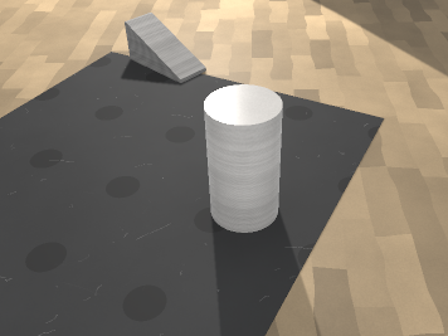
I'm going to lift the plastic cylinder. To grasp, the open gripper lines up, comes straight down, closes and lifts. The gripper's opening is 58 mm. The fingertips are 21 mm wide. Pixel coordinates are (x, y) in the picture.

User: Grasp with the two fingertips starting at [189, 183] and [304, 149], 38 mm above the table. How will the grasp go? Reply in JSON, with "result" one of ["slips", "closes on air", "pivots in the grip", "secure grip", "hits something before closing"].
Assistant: {"result": "secure grip"}
